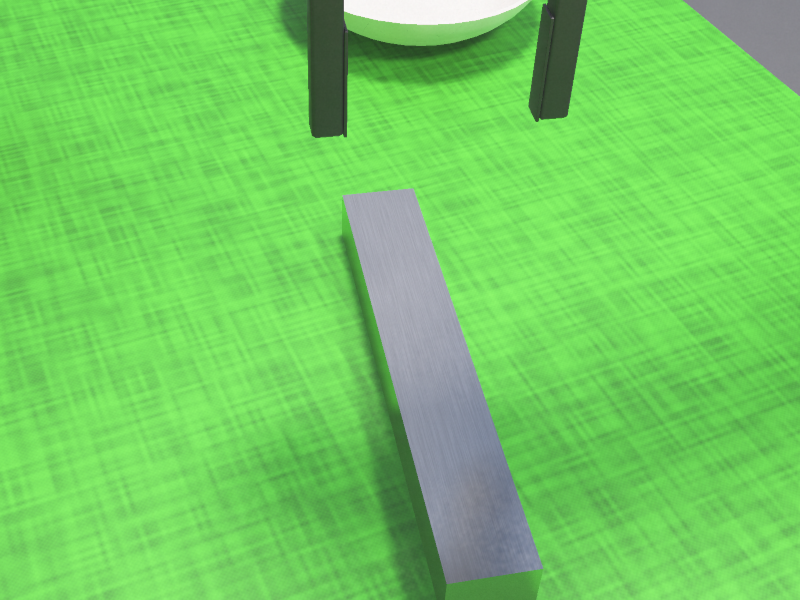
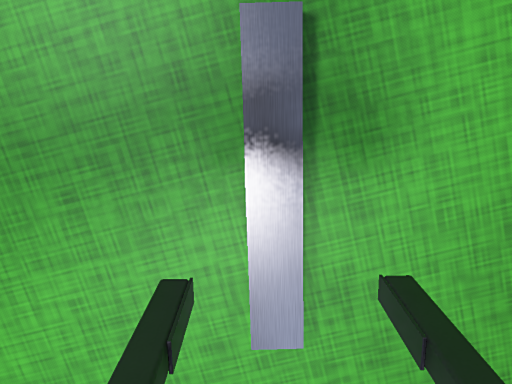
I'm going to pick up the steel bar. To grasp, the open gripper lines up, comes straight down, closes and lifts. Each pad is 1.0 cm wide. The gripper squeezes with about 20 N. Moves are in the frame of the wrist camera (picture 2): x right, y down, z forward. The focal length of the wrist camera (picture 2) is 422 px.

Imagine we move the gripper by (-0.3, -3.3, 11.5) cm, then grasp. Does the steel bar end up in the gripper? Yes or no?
Yes

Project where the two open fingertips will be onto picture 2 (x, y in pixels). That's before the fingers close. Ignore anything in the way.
(215, 195) and (320, 194)
